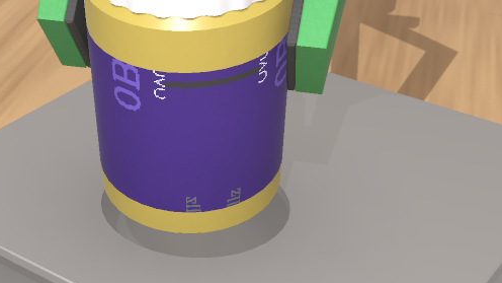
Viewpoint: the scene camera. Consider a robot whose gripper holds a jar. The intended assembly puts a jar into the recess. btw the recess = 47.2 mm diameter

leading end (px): (191, 178)
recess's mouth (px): (195, 202)
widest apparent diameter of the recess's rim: 188 px
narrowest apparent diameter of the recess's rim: 102 px
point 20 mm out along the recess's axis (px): (198, 130)
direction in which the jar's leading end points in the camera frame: [0.06, 0.69, 0.72]
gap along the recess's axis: 7.1 mm
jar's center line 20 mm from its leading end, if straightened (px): (194, 104)
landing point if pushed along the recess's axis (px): (190, 202)
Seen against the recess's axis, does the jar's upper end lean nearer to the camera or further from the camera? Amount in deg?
9 deg nearer
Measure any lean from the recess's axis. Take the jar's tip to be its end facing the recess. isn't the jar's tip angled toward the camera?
no
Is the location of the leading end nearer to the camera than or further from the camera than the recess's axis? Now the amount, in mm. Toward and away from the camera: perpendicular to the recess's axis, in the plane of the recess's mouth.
0.3 mm nearer
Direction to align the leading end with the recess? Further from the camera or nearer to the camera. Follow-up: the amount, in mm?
0.3 mm further
